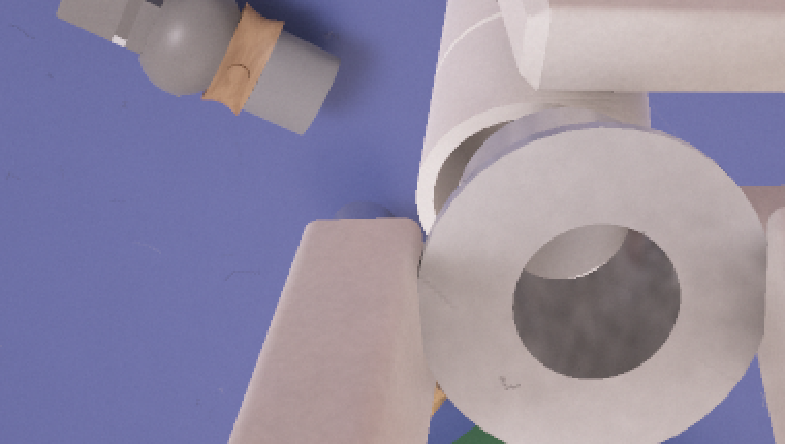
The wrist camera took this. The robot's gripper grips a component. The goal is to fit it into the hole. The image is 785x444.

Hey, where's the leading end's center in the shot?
(563,215)
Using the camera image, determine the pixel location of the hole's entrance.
(536,205)
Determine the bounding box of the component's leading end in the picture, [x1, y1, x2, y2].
[454, 107, 670, 314]
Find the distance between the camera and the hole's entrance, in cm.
12.8 cm
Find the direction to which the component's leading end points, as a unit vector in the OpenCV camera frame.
[-0.12, -0.40, 0.91]
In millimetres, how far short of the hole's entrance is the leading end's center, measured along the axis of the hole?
7.2 mm
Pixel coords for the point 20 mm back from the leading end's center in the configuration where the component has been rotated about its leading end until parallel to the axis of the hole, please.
(562,346)
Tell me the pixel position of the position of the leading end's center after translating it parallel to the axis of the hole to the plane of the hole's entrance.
(563,175)
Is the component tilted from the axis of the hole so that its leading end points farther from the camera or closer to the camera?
Farther
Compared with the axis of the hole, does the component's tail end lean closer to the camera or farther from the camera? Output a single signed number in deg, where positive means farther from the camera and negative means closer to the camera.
-19.5
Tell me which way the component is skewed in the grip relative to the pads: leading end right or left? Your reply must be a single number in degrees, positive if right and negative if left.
-8.2
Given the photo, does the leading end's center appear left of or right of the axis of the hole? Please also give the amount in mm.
Right, 3.0 mm
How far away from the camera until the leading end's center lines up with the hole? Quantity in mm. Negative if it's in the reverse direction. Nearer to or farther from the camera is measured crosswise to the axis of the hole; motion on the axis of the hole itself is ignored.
4.3
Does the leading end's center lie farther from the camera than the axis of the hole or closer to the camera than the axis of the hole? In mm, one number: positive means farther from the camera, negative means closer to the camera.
-4.3
